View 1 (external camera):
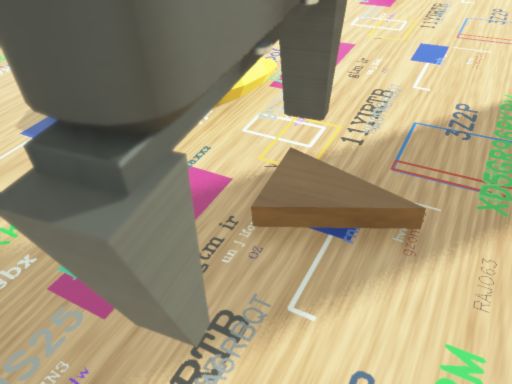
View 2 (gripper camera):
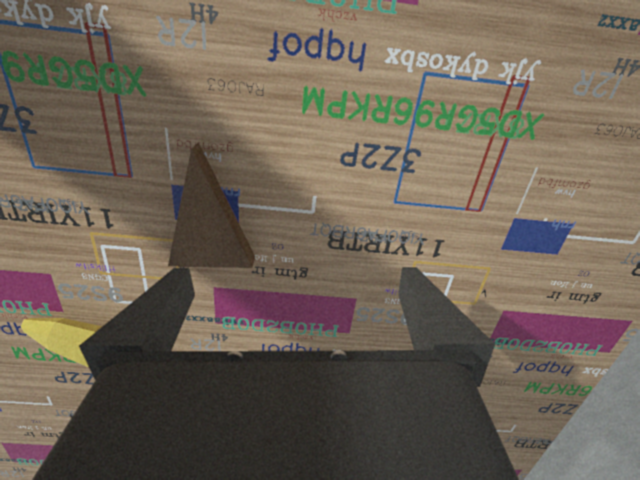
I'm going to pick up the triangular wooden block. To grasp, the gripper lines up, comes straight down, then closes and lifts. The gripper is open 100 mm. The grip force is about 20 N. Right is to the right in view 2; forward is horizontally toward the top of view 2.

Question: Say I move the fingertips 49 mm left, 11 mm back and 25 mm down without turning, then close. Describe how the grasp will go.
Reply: The fingers miss it, and close on air.

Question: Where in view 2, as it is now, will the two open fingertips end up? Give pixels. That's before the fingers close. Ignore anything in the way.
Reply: (121, 270) and (300, 270)

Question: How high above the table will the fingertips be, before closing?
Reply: 22 mm
